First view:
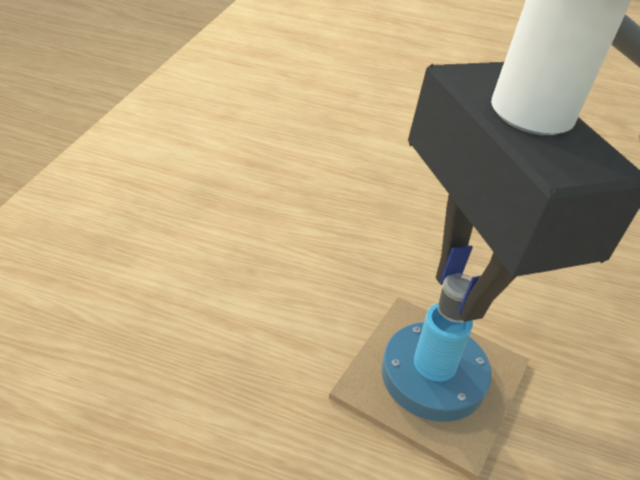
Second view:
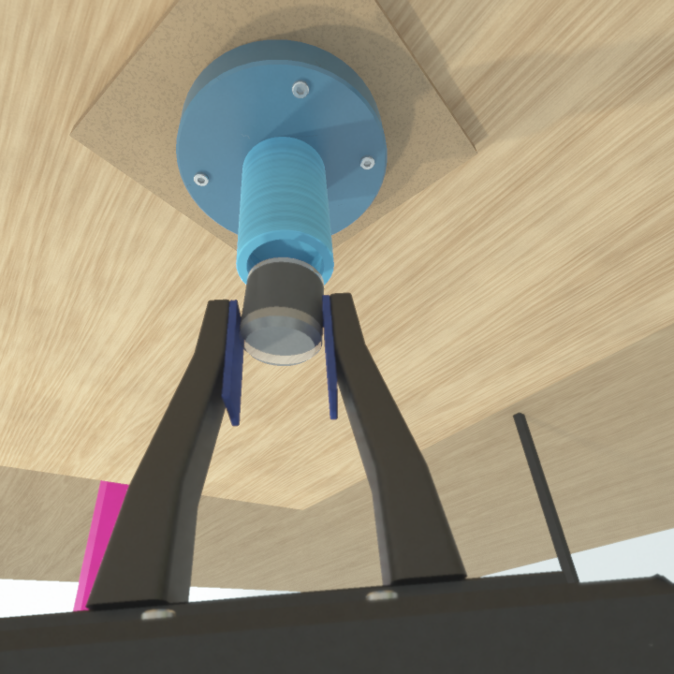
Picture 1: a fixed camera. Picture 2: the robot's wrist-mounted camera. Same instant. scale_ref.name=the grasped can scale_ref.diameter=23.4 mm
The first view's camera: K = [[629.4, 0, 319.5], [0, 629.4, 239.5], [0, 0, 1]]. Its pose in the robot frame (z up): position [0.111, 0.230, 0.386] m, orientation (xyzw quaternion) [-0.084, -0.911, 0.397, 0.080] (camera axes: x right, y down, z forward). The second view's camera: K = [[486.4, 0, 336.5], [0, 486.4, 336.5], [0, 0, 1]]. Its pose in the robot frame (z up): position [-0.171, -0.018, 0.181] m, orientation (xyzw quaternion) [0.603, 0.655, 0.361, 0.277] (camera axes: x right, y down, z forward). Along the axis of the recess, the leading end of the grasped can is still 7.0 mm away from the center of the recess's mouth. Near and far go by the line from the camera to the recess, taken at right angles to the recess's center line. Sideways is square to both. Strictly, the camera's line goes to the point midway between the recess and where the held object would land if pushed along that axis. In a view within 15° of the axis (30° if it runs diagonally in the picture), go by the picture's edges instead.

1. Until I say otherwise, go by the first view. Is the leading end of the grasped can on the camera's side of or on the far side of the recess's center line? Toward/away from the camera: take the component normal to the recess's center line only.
far side
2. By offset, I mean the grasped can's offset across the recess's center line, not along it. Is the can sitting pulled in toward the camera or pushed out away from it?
Pushed out away from the camera, 1.1 mm.
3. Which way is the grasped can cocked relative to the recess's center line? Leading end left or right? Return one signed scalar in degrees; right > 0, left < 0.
3.2
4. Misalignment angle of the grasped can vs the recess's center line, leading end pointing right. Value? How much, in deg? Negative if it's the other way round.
3.2
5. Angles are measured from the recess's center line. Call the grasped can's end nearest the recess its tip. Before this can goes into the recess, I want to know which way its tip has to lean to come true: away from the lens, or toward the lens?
Away from the lens
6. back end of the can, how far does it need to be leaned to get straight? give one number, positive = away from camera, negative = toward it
-3.2°
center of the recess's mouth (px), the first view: (449, 319)
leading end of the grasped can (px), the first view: (455, 311)
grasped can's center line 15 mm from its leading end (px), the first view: (459, 295)
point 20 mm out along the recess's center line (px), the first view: (456, 298)
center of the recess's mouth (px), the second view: (285, 268)
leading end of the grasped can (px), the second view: (286, 279)
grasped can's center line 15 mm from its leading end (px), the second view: (282, 318)
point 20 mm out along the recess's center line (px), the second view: (286, 317)
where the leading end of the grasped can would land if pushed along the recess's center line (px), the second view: (286, 263)
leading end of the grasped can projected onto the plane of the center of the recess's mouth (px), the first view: (452, 318)
